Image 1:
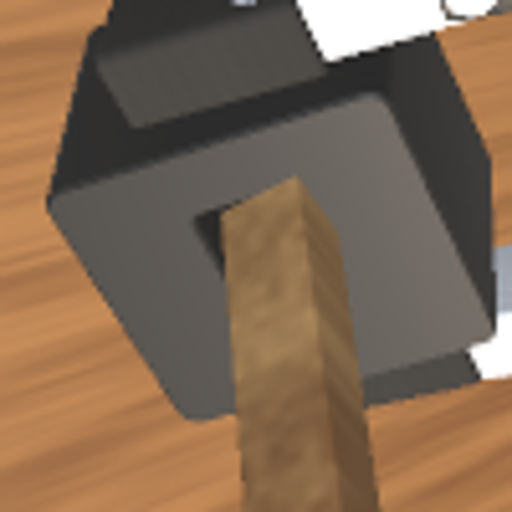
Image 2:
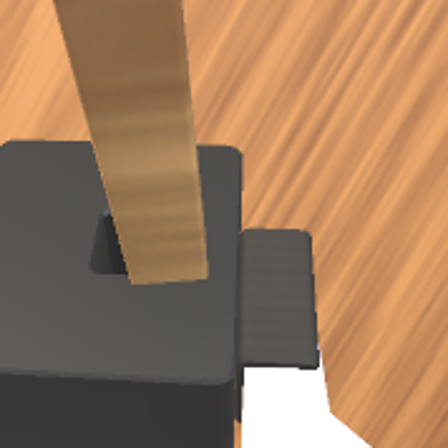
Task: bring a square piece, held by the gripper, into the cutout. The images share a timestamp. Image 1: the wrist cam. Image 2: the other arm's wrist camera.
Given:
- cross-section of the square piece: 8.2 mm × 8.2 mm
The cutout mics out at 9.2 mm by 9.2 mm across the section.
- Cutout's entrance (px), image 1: [256, 241]
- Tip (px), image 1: [280, 224]
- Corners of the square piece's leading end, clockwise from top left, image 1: [219, 214], [296, 175], [340, 234], [264, 272]
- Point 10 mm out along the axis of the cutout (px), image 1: [249, 309]
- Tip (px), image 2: [168, 249]
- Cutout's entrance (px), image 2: [136, 241]
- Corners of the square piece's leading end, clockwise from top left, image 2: [130, 221], [203, 215], [208, 279], [130, 285]
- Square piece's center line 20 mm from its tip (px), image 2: [145, 125]
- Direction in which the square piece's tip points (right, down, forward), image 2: [0.08, 0.57, 0.82]
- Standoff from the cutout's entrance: 4.6 mm
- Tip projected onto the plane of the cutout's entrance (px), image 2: [170, 274]
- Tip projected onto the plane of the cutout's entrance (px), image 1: [283, 194]
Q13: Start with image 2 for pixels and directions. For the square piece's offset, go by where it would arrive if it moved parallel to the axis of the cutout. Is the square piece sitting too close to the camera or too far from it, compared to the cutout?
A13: Too close
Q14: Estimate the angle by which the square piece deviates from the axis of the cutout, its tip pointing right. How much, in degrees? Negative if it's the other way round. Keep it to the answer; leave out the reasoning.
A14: +3
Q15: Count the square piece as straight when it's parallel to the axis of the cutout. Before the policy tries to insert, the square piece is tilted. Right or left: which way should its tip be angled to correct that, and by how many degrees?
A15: Left, 3 degrees
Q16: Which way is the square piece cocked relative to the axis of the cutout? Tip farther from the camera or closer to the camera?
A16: Farther
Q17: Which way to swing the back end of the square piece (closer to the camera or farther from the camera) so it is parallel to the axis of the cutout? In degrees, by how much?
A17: 7° farther
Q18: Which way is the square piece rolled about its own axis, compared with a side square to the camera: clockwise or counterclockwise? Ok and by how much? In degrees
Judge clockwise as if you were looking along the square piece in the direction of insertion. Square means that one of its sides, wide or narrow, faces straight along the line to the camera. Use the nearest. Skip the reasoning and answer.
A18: 7° clockwise
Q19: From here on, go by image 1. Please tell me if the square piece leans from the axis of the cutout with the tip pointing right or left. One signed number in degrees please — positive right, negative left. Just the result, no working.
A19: -7
